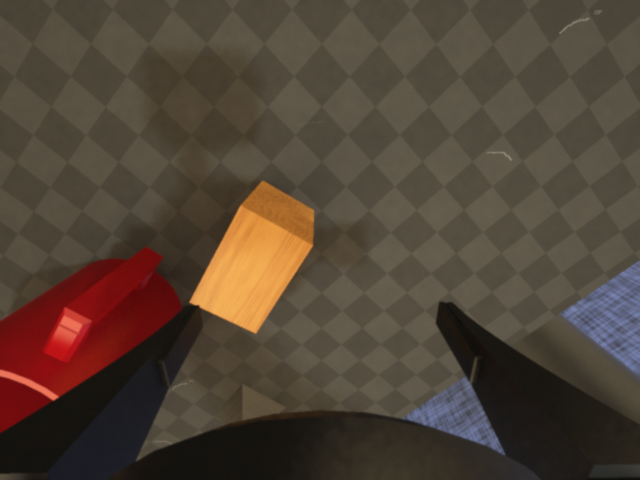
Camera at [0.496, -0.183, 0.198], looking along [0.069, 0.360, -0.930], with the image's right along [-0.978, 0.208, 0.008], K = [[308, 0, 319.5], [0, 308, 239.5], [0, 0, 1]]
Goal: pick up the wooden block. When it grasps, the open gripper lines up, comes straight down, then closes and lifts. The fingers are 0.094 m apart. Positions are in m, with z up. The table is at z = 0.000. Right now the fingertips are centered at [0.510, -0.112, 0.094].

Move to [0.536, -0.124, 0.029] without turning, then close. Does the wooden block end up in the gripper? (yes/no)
yes
